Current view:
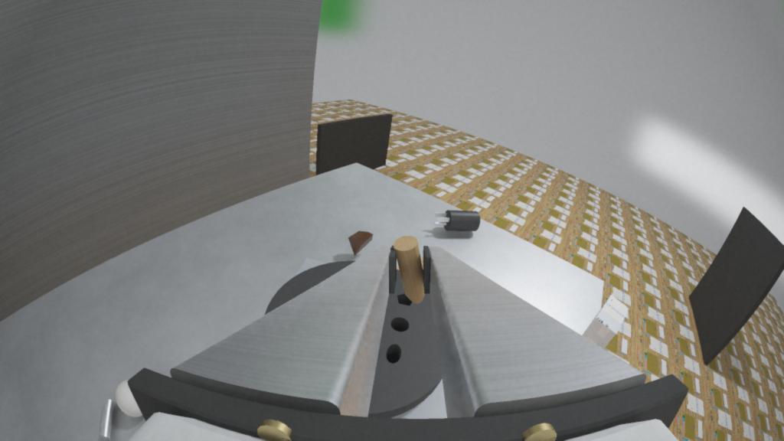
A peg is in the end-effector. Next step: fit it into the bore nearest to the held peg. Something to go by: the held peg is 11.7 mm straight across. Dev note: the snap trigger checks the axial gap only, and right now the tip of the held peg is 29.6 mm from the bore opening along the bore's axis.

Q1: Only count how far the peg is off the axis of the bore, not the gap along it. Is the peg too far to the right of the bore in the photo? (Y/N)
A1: Y
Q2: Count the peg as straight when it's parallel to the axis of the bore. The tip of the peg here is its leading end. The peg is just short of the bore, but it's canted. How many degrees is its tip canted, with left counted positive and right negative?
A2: -18°
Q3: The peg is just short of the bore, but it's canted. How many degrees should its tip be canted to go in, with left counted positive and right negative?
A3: +18°
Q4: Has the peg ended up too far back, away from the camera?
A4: No
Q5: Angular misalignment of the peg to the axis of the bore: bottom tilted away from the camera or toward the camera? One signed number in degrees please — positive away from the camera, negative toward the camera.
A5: 5
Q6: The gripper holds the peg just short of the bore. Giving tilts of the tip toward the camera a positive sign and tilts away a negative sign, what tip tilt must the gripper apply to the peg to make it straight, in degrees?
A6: +5°
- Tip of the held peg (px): [417, 299]
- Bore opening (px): [400, 324]
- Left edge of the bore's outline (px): [390, 322]
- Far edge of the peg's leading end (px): [417, 295]
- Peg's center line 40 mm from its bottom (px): [405, 243]
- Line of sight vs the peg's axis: 42 degrees
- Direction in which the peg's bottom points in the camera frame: [0.17, 0.81, 0.56]
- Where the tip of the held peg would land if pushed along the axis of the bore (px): [408, 331]
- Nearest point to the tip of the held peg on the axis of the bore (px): [407, 292]
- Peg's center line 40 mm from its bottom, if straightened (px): [432, 241]
